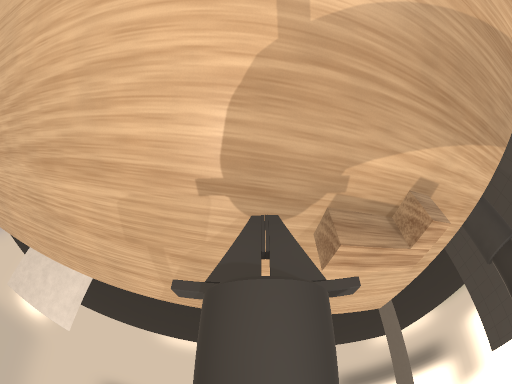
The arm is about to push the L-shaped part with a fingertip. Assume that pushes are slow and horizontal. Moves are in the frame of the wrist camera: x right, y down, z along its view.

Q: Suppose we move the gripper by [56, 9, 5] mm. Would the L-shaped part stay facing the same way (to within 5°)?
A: Yes.

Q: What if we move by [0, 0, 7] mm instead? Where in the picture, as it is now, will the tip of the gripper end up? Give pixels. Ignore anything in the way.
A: [264, 218]

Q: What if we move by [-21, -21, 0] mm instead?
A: [230, 185]
